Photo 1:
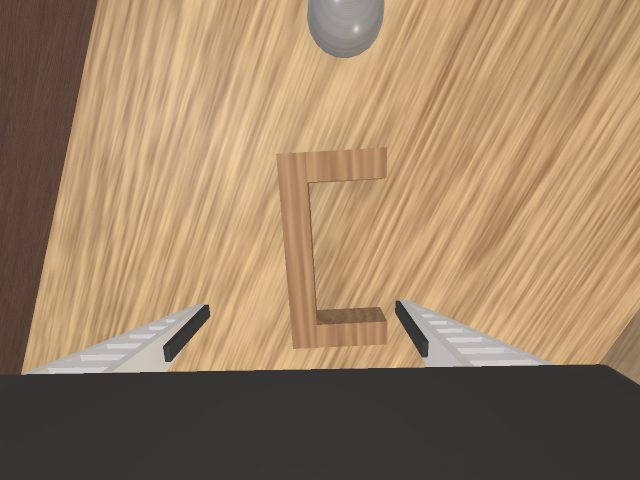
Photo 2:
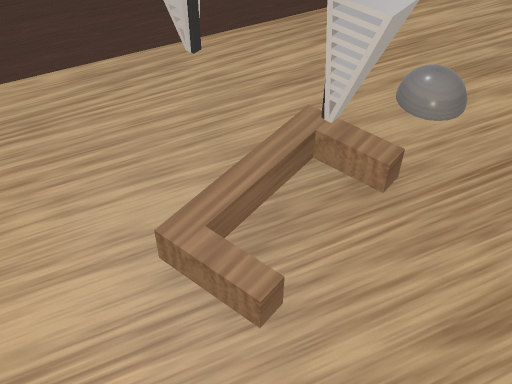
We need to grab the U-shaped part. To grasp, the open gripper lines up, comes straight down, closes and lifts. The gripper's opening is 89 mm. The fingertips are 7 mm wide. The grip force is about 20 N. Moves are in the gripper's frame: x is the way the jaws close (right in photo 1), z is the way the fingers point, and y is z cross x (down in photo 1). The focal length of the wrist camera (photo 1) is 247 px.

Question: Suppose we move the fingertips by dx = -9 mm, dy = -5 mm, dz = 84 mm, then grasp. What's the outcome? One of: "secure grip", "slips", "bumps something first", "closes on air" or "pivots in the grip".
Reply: secure grip

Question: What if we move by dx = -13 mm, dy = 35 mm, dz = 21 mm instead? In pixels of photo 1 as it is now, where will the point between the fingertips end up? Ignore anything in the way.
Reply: (285, 346)

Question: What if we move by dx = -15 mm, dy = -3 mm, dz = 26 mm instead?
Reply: (279, 282)

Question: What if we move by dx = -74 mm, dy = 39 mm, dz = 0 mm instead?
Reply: (160, 380)

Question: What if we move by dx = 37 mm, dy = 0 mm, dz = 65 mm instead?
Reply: (358, 266)

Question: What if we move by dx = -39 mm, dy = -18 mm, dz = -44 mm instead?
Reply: (157, 323)

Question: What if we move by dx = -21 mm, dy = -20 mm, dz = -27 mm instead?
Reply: (236, 293)

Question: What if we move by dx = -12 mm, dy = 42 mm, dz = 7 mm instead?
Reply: (284, 375)

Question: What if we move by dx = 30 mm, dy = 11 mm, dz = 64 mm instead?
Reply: (349, 280)
